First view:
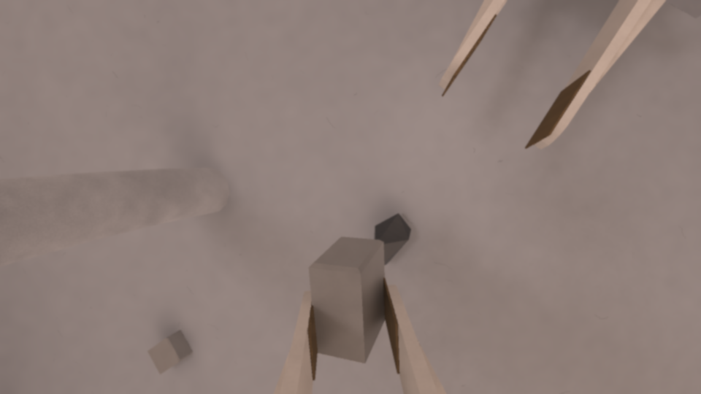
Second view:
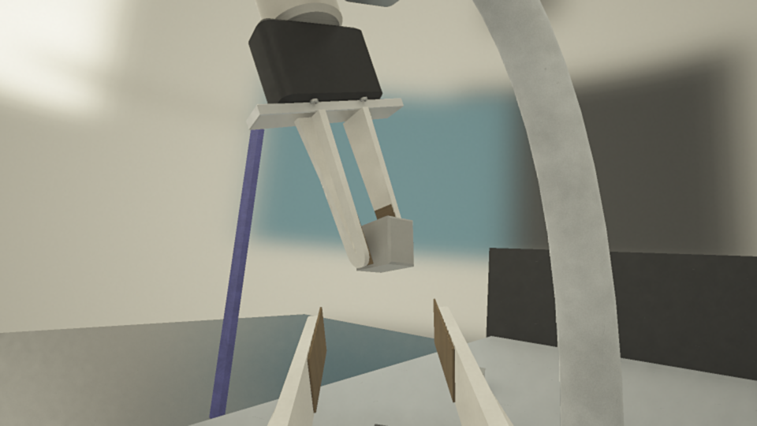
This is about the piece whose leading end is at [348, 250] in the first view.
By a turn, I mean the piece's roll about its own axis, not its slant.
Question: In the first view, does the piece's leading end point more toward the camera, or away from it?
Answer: toward
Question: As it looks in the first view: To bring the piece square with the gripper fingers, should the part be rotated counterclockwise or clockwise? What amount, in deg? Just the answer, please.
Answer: 23° counterclockwise
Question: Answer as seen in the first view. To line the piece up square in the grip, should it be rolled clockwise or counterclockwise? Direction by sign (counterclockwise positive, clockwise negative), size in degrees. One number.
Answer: +23
